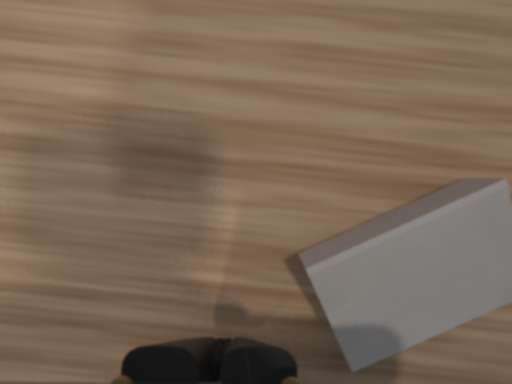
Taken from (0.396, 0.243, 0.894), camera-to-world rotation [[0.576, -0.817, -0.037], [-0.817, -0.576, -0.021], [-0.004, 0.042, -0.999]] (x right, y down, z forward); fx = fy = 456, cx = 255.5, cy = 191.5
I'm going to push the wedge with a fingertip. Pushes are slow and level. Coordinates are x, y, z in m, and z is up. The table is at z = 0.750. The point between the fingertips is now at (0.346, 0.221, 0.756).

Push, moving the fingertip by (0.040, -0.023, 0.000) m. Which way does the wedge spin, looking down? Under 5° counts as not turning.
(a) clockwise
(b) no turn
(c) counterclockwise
b
